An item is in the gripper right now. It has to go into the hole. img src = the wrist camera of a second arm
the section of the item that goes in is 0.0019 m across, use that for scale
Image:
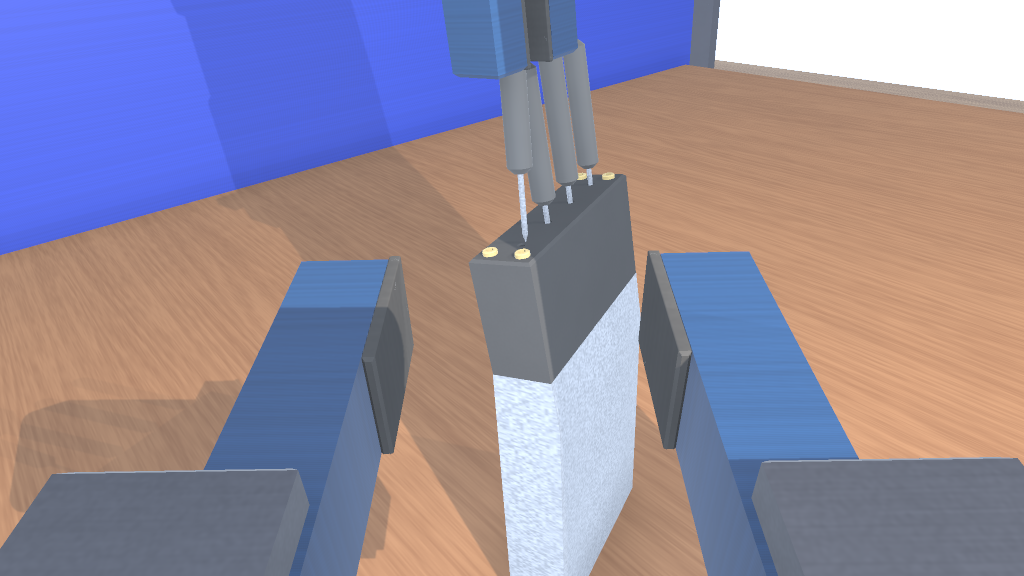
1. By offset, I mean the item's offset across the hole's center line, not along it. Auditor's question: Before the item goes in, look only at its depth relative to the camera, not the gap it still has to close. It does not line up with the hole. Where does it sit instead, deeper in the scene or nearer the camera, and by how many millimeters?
Deeper in the scene, 1.7 mm
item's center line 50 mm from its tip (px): (513,87)
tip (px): (525,241)
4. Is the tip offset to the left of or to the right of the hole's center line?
right
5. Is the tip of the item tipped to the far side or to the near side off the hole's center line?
near side
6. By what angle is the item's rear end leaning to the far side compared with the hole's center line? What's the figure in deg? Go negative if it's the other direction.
5
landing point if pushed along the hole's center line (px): (525,242)
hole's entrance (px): (521,244)
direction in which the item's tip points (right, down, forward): [0.08, 0.93, 0.35]
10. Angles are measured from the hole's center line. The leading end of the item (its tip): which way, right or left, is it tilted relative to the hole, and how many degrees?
Left, 5°
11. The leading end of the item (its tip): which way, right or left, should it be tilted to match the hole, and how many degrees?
Right, 5°
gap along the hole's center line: 0.2 mm
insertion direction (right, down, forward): [0.17, 0.89, 0.43]
